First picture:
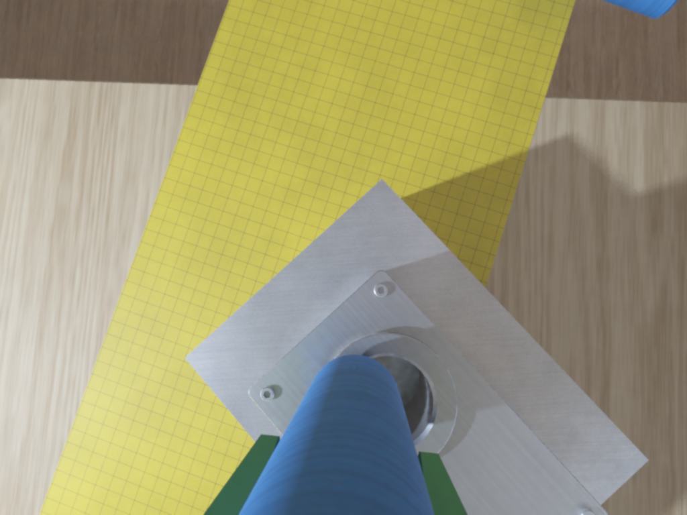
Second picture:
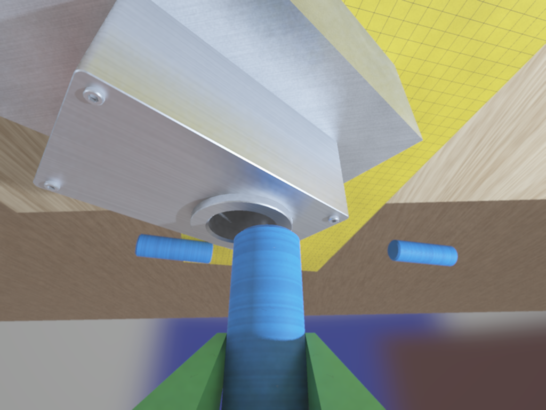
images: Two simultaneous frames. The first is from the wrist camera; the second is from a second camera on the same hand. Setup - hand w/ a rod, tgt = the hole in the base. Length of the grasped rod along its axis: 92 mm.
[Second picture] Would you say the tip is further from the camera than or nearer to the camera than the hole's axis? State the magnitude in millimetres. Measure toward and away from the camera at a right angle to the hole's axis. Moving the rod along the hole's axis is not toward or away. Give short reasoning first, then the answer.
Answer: The second picture: tip at [266, 237], hole at [242, 228]
The first picture: tip at [354, 399], hole at [388, 402]
Let g be the gap along the axis, d the offset away from the second picture's camera, and s the offset to the right in the second picture
s ≈ 10.8 mm
In the second picture it looks 3.3 mm out along the axis: 0.89 g + 0.46 d - 0.02 s = 3.3
In the first picture it looks -2.5 mm out along the axis: 0.3 g - 0.9 d - 0.31 s = -2.5
Solving: g = 3.8 mm, d = 0.3 mm
Final answer: further, 0.3 mm

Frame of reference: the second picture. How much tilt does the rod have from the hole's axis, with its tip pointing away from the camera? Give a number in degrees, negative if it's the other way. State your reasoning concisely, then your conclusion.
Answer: If it were straight, the rod would be seen about 64° from end-on
It's seen about 64° from end-on
Its tail end leans 64 - 64 = 0°
Final answer: 0
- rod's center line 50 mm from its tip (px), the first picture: [344, 487]
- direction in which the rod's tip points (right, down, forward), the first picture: [0.05, 0.07, 1.00]
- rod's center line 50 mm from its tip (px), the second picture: [265, 371]
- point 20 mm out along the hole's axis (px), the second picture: [239, 273]
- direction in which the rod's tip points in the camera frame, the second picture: [-0.01, -0.84, 0.54]
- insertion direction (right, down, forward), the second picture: [-0.01, -0.84, 0.54]
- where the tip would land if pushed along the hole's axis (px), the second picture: [266, 229]
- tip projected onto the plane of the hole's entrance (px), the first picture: [354, 395]

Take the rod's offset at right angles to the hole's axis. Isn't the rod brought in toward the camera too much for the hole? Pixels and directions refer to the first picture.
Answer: Yes

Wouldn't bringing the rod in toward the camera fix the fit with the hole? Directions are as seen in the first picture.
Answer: No
